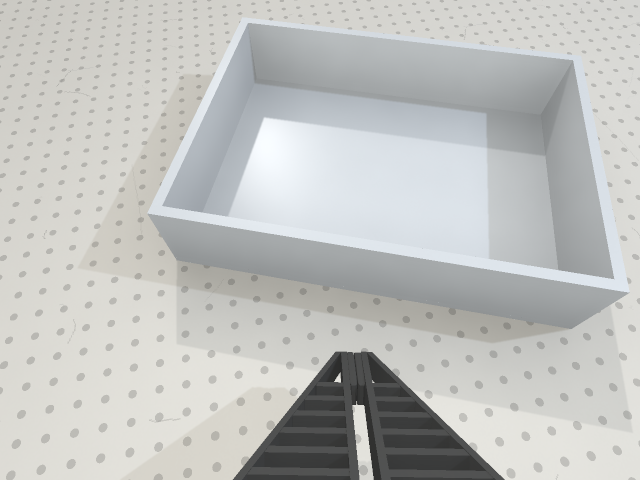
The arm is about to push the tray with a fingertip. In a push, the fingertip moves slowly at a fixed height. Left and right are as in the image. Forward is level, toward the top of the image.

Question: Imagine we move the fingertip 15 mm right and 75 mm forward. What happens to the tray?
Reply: It slides along with almost no turn.
